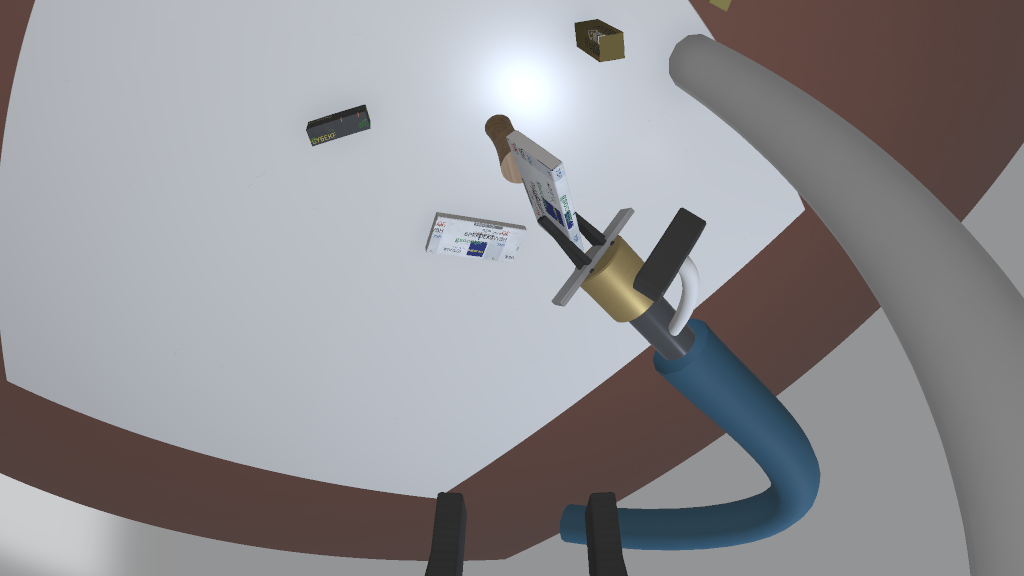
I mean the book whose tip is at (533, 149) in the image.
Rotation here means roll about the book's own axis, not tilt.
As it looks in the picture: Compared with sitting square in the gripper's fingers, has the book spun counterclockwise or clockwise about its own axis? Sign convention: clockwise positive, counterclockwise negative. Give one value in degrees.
12
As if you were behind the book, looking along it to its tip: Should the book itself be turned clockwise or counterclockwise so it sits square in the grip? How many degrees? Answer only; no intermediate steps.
clockwise, 12 degrees
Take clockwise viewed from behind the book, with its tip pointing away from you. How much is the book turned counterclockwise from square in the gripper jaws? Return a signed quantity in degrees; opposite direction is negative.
12
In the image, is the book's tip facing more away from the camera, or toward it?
toward
